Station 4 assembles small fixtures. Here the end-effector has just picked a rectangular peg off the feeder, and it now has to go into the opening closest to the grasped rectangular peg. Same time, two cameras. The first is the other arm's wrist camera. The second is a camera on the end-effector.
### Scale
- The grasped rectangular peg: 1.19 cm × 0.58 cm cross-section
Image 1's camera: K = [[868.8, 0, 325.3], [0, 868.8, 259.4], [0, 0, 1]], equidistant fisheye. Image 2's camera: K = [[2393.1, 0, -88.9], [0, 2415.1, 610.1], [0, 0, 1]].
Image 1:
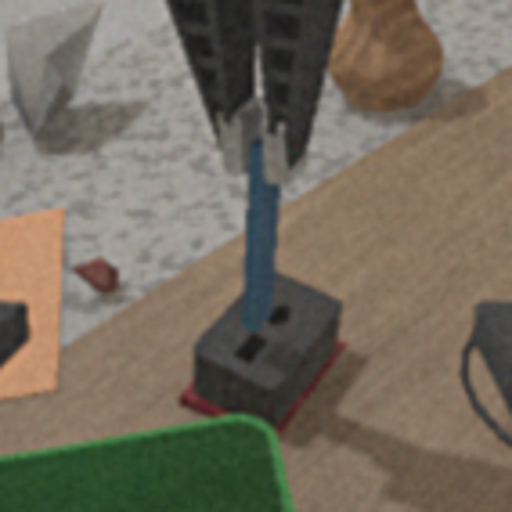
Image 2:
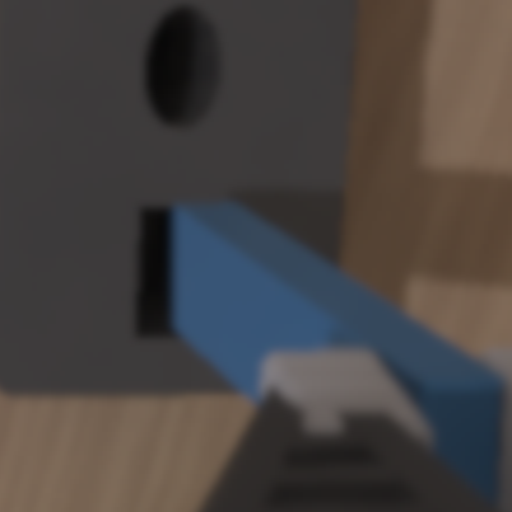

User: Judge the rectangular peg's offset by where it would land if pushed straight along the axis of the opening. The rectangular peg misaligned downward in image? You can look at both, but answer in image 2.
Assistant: No
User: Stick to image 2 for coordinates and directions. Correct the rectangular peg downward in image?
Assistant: Yes
